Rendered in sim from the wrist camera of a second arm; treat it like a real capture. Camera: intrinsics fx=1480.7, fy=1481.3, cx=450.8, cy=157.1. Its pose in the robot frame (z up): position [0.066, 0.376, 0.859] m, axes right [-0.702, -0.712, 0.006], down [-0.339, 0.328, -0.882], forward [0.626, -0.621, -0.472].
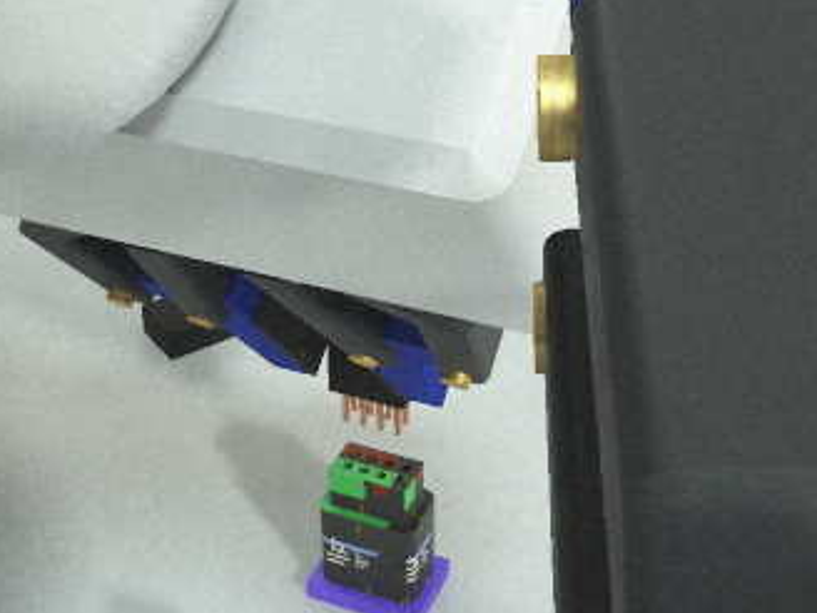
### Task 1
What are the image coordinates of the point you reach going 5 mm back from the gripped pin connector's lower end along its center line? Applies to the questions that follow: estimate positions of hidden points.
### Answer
(375, 399)

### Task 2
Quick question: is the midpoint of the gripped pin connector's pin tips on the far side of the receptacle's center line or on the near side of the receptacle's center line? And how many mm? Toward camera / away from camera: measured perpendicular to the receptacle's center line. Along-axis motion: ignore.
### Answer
0.1 mm to the near side

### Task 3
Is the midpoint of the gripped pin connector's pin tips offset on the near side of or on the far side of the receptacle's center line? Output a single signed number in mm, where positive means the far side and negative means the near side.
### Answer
-0.1

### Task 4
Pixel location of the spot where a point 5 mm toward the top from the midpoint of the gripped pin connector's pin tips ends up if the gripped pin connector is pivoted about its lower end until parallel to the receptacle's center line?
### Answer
(375, 399)

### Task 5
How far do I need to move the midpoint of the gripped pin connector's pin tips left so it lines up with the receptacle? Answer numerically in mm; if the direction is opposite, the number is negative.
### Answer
0.1

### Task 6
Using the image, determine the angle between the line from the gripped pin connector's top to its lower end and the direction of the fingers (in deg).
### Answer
38.6

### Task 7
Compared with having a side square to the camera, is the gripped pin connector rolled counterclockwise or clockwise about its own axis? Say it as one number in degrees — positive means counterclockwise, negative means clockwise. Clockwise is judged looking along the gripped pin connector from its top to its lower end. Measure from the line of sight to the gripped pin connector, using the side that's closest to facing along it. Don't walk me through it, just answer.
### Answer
-25.6

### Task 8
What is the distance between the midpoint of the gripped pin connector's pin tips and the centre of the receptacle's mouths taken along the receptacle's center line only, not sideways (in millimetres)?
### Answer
10.7

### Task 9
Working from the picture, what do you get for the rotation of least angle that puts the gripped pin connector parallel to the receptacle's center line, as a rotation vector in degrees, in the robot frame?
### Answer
[0, 0, 0]

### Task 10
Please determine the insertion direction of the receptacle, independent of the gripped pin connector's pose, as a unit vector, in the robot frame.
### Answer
[0.00, 0.00, -1.00]

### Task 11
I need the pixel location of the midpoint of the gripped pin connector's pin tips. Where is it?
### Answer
(376, 421)

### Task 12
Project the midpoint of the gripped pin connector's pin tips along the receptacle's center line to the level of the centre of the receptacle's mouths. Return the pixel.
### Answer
(377, 466)

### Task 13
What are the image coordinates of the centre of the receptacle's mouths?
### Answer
(376, 466)

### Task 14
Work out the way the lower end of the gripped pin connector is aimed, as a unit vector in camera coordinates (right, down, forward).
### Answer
[-0.01, 0.88, 0.47]
